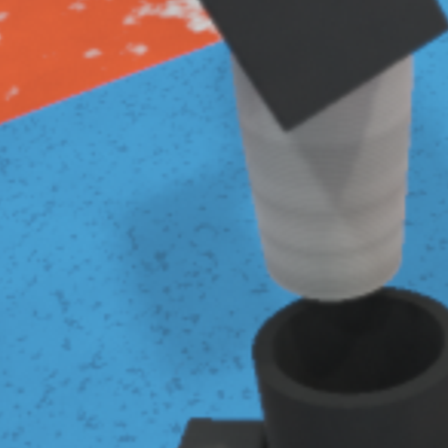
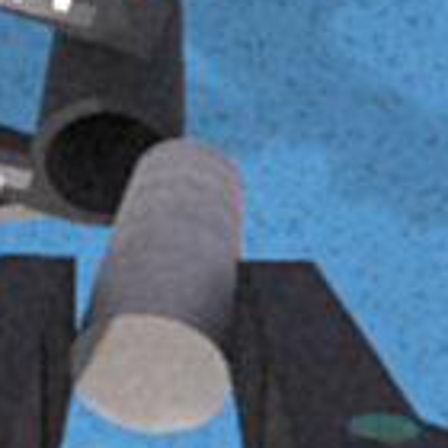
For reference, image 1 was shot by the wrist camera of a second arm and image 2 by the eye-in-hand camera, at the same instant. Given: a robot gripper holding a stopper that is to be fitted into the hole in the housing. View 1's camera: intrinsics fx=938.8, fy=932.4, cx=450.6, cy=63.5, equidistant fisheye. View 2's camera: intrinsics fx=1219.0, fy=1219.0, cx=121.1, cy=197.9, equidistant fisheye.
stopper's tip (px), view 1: (333, 257)
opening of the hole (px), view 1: (357, 340)
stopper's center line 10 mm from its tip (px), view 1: (328, 178)
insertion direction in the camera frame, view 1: [0.04, 0.95, 0.31]
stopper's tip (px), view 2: (188, 185)
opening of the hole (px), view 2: (107, 165)
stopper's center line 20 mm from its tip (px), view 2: (168, 281)
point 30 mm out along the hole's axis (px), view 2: (95, 311)
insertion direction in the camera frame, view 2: [0.04, -0.58, 0.81]
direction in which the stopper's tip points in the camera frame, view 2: [0.17, -0.58, 0.80]
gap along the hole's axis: 3.7 mm
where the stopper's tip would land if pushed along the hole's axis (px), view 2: (188, 170)
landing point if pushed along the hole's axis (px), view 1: (336, 286)
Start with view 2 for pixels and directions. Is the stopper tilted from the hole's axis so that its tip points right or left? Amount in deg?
7.4 degrees right
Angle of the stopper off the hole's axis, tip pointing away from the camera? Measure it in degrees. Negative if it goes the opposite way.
-0.5
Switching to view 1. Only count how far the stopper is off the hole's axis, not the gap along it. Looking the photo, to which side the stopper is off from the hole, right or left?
Left
